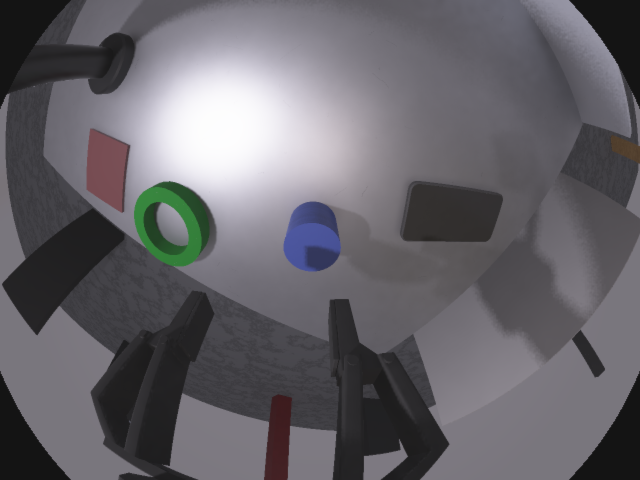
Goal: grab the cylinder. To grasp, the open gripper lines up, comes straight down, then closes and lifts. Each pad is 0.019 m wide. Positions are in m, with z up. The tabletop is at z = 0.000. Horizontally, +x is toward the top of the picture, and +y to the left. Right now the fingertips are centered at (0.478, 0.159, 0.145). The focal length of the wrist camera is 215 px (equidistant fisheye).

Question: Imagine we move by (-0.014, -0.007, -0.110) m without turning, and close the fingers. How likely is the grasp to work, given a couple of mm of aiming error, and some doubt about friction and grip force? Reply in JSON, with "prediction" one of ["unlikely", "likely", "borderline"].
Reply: {"prediction": "unlikely"}
